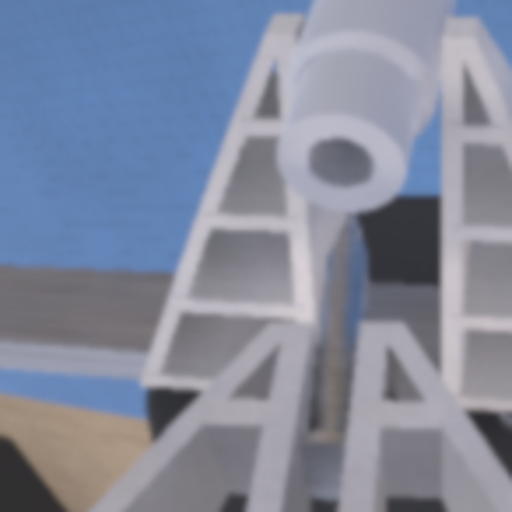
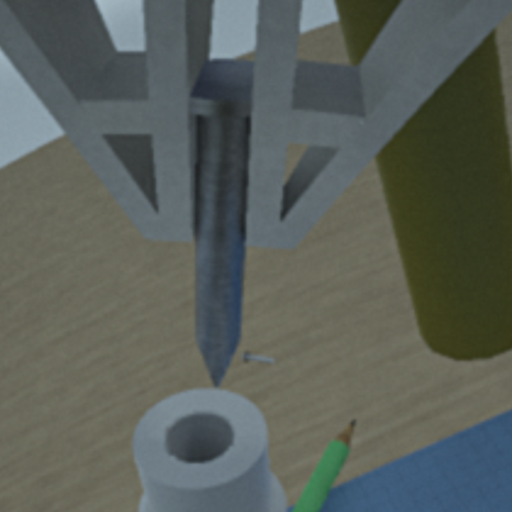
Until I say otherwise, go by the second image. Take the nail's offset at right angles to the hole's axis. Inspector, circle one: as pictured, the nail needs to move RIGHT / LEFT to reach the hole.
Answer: Left

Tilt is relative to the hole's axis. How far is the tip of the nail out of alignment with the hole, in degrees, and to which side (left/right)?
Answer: 6 degrees, left
